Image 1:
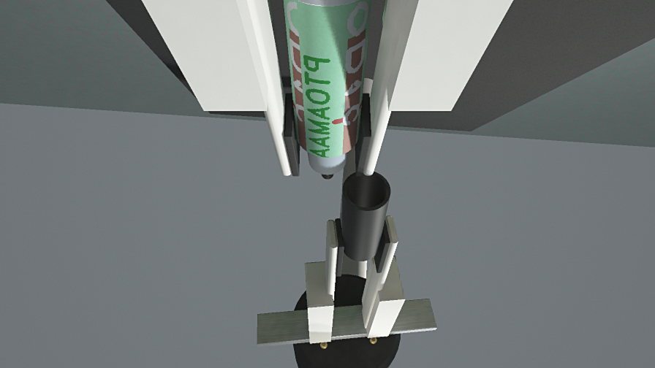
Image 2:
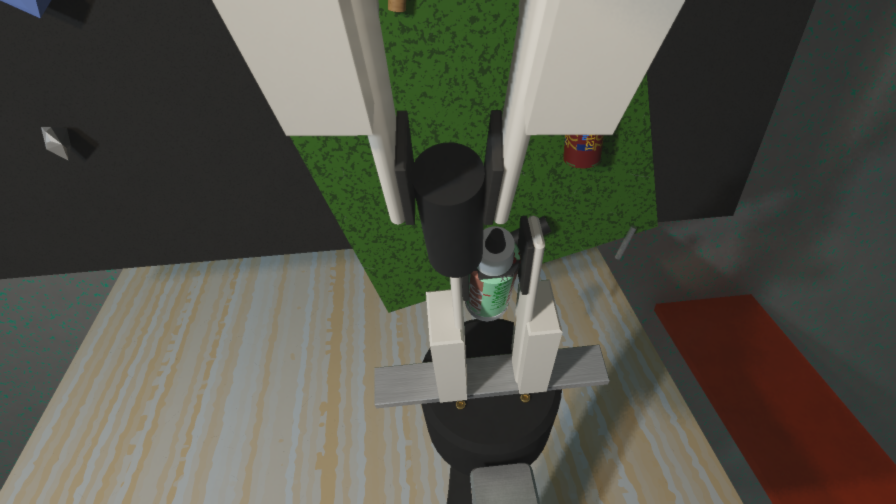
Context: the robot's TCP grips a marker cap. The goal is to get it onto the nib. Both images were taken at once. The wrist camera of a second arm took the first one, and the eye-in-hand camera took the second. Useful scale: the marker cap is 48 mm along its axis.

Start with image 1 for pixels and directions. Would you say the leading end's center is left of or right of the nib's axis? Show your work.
Leading end at (366, 189), nib at (327, 174)
Gap along the axis ≈ 1.6 mm
Pushed straight on, it lands at (366, 186)
Its miss has a component of 40.2 px right
Scale that way ≈ 2.71 px/mm
Offset = 40.2 / 2.71 = 14.8 mm
=> right
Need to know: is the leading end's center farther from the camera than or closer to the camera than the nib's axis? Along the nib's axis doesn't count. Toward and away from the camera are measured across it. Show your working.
Image 1: leading end at (366, 189), nib at (327, 174)
Image 2: leading end at (455, 252), nib at (496, 234)
Let g be the gap along the axis, d the offset away from image 1's camera, and s the offset to the right in image 1
s ≈ 14.8 mm
In image 1 it looks 5.5 mm out along the axis: 0.6 g - 0.8 d + 0.07 s = 5.5
In image 2 it looks -7.9 mm out along the axis: 0.39 g + 0.86 d - 0.32 s = -7.9
Solving: g = 1.6 mm, d = -4.4 mm
=> closer
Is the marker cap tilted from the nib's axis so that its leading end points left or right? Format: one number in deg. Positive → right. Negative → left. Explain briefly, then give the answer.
Leading end at (366, 189)
30 mm back along its center line: (362, 226)
If it were straight, that would be at (360, 228)
The difference has a component of 1.2 px right
At about 2.32 px/mm, that's 1.2 / 2.32 = 0.5 mm
Its rear end leans asin(0.5 / 30) = 1° that way, so its leading end points left
=> -1
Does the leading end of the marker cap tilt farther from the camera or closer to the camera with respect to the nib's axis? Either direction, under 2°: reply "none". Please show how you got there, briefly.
Leading end at (366, 189)
30 mm back along its center line: (362, 226)
If it were straight, that would be at (360, 228)
The difference has a component of 2.8 px farther from the camera
At about 2.03 px/mm, that's 2.8 / 2.03 = 1.4 mm
Its rear end leans asin(1.4 / 30) = 3° that way, so its leading end points closer to the camera
=> closer
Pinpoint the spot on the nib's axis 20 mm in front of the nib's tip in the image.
(327, 203)
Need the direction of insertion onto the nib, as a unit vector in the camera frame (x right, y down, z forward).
[0.00, -0.58, -0.82]
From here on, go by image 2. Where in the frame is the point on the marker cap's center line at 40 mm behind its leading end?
(449, 190)
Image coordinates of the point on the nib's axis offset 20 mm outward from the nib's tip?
(501, 207)
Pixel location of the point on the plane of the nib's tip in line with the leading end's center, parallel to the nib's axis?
(455, 254)
